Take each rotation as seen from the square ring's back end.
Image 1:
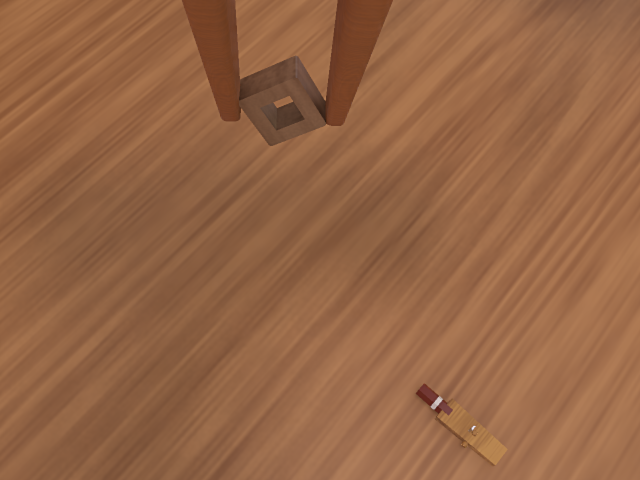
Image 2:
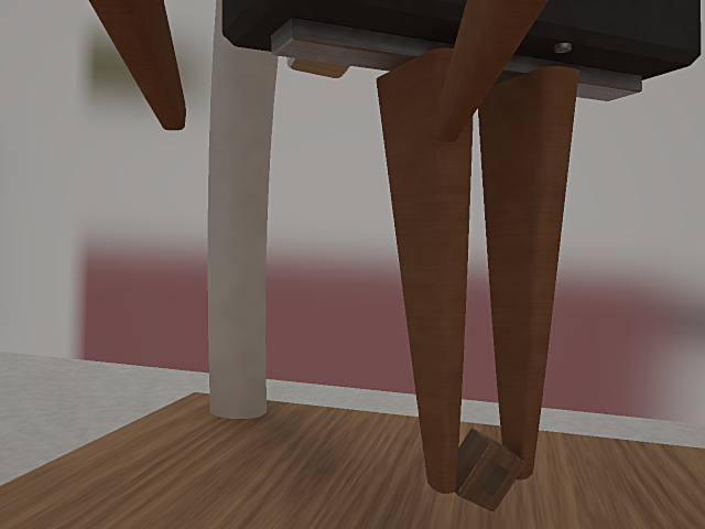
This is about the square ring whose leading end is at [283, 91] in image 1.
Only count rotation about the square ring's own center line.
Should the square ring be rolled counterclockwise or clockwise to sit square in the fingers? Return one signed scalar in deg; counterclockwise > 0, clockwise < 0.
-30
